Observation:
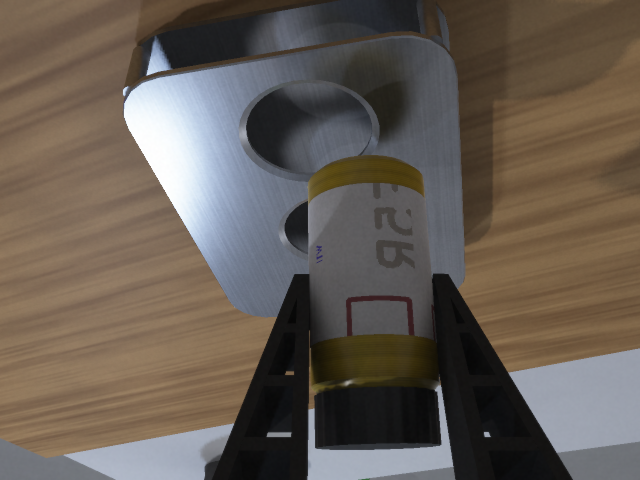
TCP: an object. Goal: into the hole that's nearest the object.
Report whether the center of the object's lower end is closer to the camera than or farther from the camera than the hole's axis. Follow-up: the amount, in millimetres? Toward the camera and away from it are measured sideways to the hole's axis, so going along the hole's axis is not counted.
Farther, 3 mm
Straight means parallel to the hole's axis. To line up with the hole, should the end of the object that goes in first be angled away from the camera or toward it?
away
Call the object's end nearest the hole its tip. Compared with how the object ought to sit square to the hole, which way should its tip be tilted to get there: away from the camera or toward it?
Away from the camera
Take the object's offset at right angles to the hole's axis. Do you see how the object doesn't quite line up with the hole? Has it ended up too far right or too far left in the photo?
It's ended up too far right.
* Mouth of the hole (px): (309, 135)
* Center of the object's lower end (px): (365, 178)
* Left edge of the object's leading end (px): (315, 179)
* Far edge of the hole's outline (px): (312, 177)
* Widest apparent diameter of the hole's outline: 126 px
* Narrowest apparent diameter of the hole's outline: 91 px
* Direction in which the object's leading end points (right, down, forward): [-0.02, -0.94, 0.34]
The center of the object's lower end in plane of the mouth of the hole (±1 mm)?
No
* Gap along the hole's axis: 14 mm
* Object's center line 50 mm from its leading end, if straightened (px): (376, 343)
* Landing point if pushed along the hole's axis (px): (362, 139)
